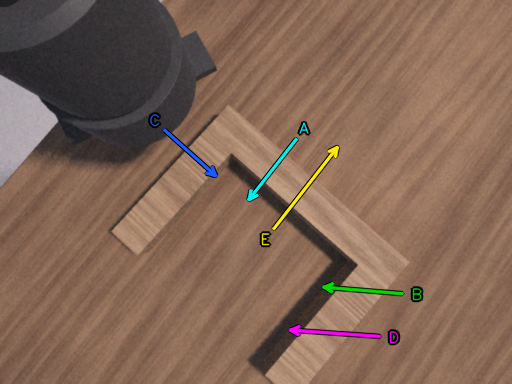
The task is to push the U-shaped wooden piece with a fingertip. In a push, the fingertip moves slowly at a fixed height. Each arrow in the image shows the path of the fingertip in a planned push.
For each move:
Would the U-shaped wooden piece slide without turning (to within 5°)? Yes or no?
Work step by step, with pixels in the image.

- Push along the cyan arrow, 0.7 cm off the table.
Center of mass: [273, 229]
Path: [296, 139] to [249, 199]
Looking along the push, its line passes 2.7 cm right of the center of mass.
Pushing on the right turns it counterclockwise.
Answer: No
